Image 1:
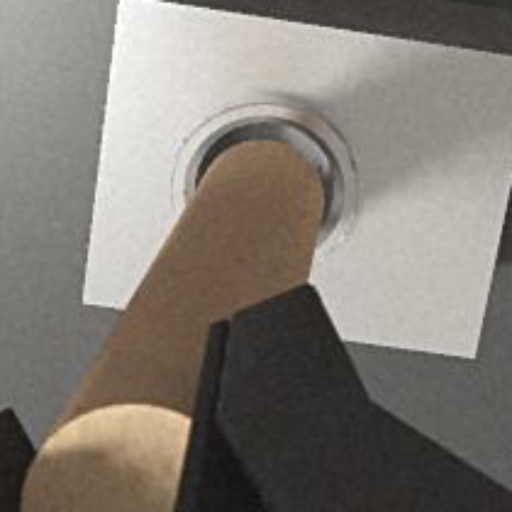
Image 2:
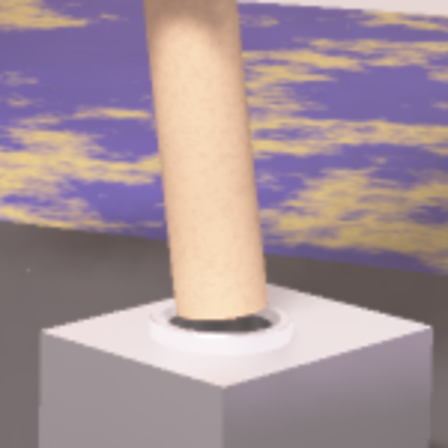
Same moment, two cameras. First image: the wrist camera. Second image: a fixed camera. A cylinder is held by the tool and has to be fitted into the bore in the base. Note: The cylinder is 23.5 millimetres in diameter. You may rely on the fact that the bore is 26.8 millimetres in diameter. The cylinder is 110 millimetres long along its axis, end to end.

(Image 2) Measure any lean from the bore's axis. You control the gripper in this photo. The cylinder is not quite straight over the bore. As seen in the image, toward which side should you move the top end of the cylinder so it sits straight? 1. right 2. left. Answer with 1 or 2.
1

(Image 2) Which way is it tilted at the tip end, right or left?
right
